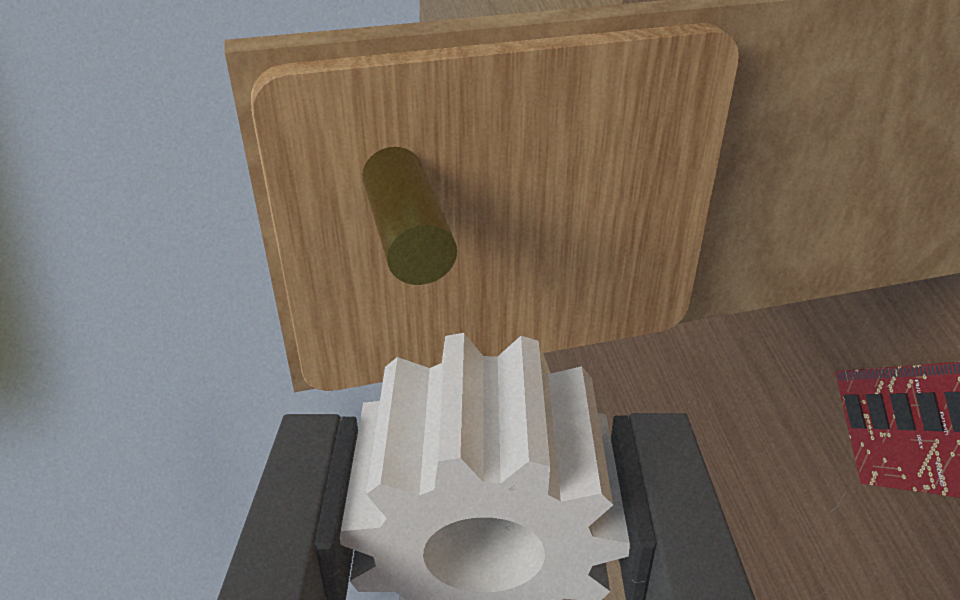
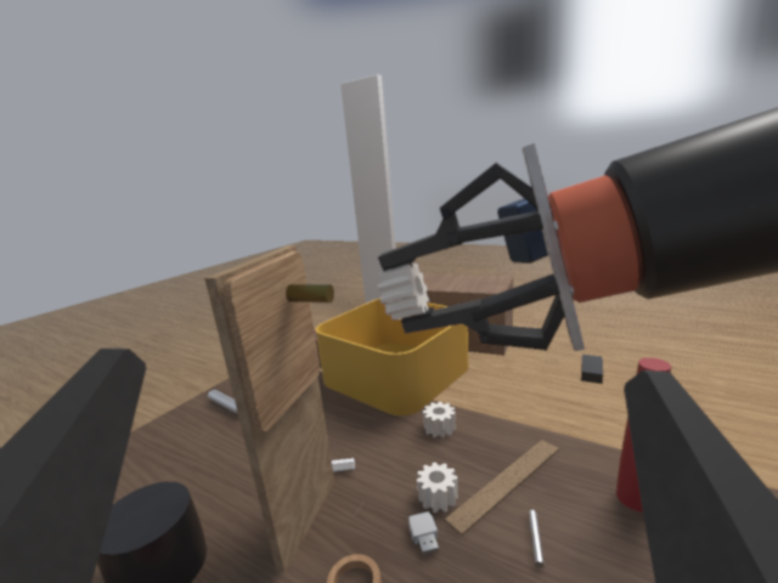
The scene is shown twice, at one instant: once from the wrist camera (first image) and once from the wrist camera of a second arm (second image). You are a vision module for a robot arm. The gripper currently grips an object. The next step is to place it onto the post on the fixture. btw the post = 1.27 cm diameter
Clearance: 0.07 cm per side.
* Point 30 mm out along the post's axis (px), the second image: [372, 294]
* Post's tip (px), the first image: [422, 255]
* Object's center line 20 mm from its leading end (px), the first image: [484, 551]
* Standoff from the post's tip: 41.8 mm
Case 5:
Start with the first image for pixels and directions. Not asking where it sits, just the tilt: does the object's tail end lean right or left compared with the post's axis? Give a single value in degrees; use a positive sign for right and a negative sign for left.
-14
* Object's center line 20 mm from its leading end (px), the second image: [418, 286]
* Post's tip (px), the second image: [330, 293]
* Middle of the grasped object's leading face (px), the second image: [389, 294]
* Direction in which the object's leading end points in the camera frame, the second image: [-0.91, 0.24, 0.35]
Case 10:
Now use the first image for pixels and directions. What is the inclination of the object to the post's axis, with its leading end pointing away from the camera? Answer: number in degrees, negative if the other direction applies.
5
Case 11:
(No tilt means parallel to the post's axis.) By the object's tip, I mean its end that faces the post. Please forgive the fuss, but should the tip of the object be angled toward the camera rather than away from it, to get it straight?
Yes
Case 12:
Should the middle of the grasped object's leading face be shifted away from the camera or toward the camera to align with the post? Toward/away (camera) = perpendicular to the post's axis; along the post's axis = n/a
Toward
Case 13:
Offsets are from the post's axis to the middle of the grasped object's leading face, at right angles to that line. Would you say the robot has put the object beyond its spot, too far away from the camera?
Yes
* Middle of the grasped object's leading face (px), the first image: [483, 427]
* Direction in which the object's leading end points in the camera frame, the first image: [0.00, -0.59, 0.81]
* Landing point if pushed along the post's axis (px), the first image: [422, 259]
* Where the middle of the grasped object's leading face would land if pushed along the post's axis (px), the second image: [329, 293]
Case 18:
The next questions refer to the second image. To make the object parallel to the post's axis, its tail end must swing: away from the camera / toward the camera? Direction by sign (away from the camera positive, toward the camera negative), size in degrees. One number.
3
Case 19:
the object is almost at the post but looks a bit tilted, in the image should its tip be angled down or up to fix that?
its tip should be angled up.
